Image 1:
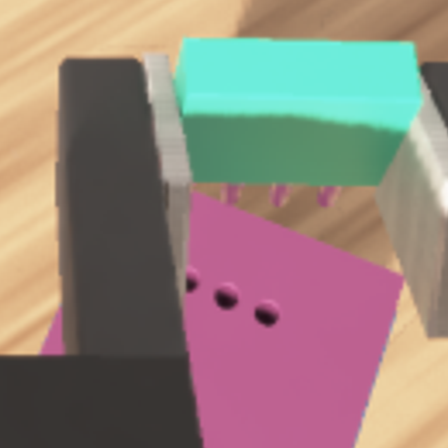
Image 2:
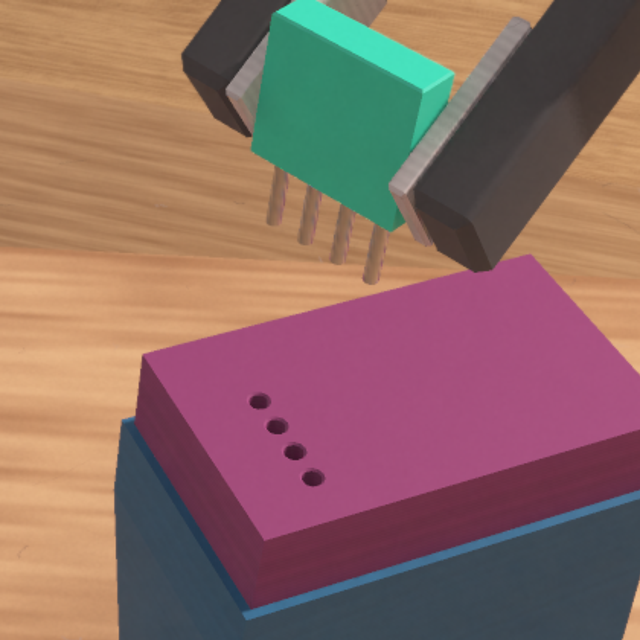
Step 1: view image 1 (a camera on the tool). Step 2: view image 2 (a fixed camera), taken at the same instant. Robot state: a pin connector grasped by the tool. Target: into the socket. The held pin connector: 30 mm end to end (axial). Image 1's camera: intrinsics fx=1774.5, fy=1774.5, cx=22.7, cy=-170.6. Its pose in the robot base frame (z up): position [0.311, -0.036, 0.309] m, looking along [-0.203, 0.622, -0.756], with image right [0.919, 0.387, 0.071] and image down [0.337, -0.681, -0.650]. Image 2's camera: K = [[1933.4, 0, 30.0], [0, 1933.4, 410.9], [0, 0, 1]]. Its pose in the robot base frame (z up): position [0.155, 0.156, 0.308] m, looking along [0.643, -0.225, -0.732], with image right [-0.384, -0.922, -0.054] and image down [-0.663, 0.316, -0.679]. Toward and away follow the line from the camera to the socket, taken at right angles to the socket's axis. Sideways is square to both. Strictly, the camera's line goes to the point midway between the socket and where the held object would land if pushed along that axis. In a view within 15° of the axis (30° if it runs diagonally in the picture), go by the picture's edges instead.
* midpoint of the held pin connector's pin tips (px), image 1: (253, 197)
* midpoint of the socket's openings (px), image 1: (207, 287)
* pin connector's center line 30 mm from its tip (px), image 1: (302, 69)
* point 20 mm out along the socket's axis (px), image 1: (227, 221)
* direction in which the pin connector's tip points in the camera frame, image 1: [-0.04, 0.56, 0.83]
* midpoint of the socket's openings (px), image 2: (285, 438)
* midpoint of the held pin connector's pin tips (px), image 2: (321, 250)
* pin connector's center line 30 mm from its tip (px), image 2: (362, 42)
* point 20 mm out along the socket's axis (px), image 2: (306, 327)
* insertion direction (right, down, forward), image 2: [-0.04, 0.71, 0.70]
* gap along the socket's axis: 31 mm
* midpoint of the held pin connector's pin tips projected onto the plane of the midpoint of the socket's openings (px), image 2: (286, 427)
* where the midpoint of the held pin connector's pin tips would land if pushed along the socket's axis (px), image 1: (217, 302)
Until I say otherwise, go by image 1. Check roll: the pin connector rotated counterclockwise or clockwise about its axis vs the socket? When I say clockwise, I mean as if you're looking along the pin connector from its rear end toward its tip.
counterclockwise
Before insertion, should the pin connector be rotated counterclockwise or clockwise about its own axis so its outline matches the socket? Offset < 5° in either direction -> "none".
clockwise
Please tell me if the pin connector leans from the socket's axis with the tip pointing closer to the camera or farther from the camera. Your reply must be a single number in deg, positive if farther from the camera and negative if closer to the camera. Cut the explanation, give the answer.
1
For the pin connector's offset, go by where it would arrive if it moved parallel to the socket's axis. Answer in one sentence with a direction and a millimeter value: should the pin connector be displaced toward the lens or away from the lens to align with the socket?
It should be displaced 1 mm away from the lens.
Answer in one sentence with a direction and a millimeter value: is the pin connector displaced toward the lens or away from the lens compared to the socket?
It is displaced 1 mm toward the lens.
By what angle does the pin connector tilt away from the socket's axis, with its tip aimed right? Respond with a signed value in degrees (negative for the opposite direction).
-1
